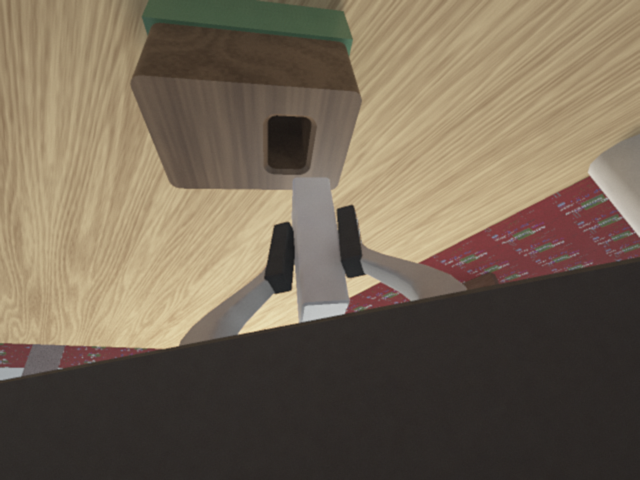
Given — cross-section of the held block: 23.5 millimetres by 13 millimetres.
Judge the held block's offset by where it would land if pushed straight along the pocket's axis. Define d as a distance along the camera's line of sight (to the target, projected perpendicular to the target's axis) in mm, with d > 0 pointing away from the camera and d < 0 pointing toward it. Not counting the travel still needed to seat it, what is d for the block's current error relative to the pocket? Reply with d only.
4
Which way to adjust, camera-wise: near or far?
Near.
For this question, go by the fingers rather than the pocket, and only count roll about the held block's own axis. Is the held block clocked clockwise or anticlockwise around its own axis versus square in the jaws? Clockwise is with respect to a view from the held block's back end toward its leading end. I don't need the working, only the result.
clockwise
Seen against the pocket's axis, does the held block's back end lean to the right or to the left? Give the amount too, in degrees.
0 degrees
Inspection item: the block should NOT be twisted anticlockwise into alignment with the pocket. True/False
True
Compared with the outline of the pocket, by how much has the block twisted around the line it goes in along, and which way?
Anticlockwise, 2°.
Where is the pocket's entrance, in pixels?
(288, 148)
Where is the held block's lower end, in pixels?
(309, 198)
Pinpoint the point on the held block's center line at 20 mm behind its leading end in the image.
(313, 242)
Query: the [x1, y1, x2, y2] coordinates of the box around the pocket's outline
[267, 117, 313, 172]
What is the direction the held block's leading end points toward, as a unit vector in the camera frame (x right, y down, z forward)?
[-0.10, -0.83, 0.55]
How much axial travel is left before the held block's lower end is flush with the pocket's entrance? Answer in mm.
24 mm
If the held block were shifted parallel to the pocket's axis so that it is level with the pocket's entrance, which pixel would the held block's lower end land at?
(303, 154)
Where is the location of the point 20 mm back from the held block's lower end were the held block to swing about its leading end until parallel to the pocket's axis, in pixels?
(314, 243)
